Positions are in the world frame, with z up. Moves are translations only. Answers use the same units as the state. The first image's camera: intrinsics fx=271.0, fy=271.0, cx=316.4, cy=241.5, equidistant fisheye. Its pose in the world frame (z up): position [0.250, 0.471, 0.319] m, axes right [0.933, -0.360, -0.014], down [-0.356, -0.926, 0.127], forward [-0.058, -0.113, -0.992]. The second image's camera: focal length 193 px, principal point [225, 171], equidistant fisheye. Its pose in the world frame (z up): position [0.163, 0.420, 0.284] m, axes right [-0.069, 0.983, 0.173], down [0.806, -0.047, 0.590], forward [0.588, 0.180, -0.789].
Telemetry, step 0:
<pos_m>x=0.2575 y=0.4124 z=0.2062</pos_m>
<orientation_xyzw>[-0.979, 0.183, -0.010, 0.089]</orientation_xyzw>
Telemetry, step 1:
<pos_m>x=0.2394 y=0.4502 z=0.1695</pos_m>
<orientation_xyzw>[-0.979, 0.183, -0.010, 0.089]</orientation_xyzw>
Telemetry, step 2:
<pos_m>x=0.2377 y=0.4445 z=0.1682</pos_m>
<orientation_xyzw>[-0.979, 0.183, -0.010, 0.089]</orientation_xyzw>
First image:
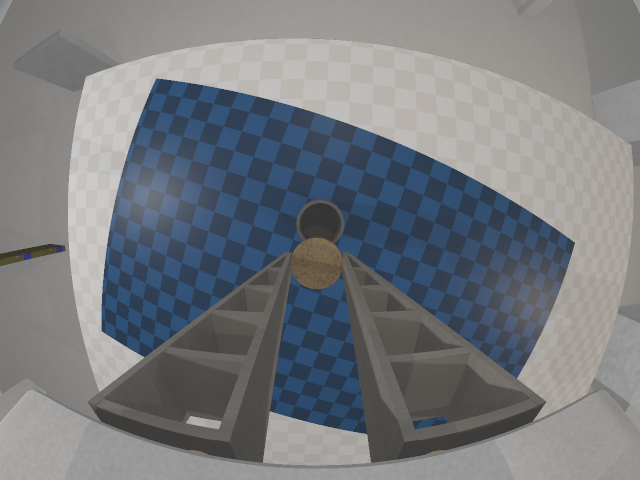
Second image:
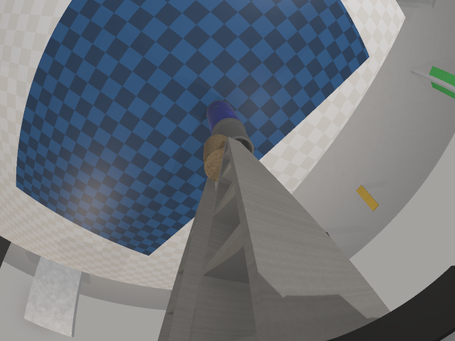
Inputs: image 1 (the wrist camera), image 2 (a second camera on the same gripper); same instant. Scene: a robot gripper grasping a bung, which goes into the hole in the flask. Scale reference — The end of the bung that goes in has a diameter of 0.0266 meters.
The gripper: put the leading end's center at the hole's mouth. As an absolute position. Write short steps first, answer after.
Now at x=0.2377 y=0.4445 z=0.1682
Move by x=0.0077 y=0.0180 z=-0.0028
x: 0.2377 + 0.0077 = 0.2454
y: 0.4445 + 0.0180 = 0.4625
z: 0.1682 - 0.0028 = 0.1654
Answer: x=0.2454 y=0.4625 z=0.1654

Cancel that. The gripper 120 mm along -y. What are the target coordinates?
x=0.2377 y=0.3245 z=0.1682
